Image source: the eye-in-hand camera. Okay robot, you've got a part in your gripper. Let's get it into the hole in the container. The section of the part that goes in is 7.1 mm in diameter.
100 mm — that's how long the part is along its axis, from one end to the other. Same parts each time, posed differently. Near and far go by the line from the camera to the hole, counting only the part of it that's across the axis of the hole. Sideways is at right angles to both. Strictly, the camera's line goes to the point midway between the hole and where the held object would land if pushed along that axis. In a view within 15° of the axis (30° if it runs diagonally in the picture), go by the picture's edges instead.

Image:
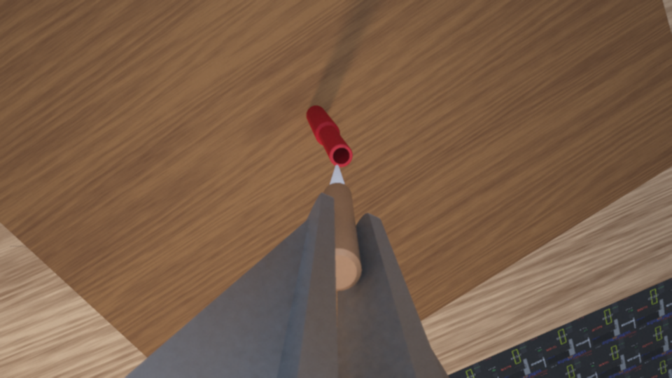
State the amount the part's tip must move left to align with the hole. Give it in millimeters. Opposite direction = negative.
-3.9
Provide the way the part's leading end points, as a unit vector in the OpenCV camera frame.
[0.00, -0.27, 0.96]

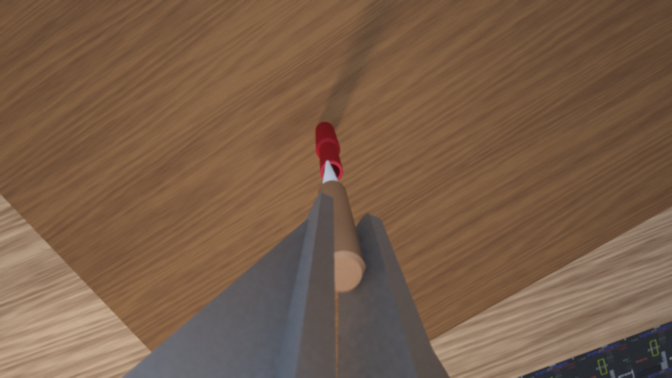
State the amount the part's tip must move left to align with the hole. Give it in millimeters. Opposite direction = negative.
-2.0
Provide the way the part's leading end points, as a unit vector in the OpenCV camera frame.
[-0.05, -0.29, 0.96]

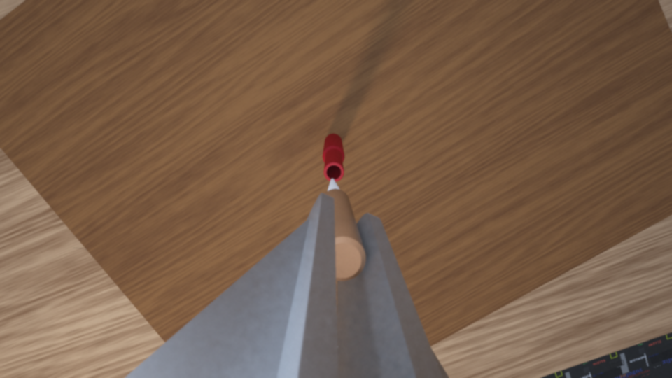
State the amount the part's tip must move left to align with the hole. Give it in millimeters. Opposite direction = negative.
-0.8
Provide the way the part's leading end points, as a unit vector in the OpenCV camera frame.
[-0.03, -0.18, 0.98]

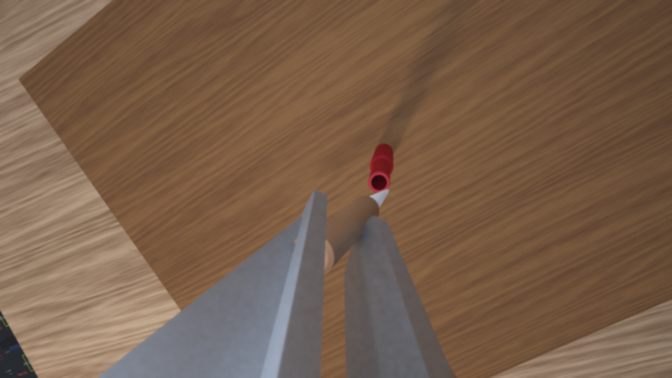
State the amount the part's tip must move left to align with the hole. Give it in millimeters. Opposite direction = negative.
4.1
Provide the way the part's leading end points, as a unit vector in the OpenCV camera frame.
[0.28, -0.13, 0.95]

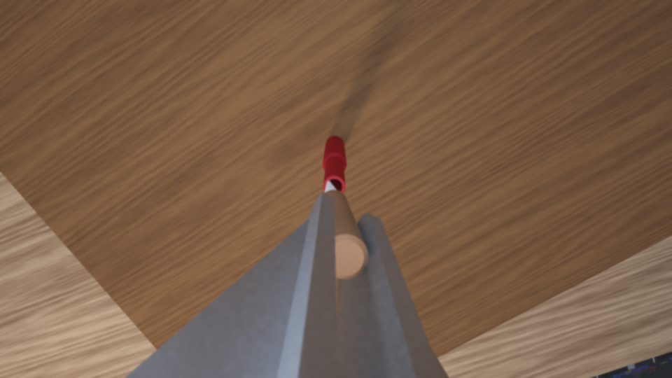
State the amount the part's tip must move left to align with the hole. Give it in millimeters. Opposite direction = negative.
-2.5
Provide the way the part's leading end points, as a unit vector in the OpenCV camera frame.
[-0.05, -0.17, 0.98]

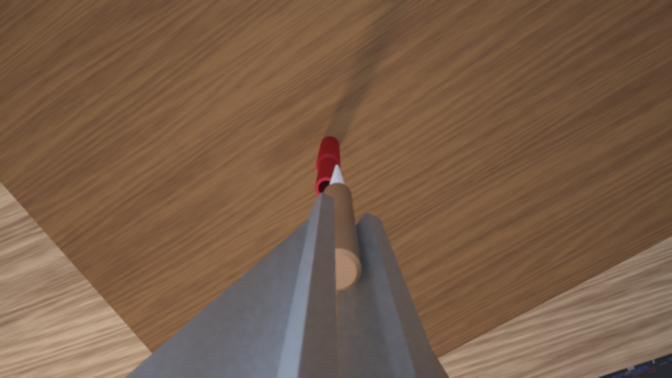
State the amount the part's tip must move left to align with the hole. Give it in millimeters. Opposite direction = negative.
4.9
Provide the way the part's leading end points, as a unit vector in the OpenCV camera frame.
[0.00, -0.27, 0.96]
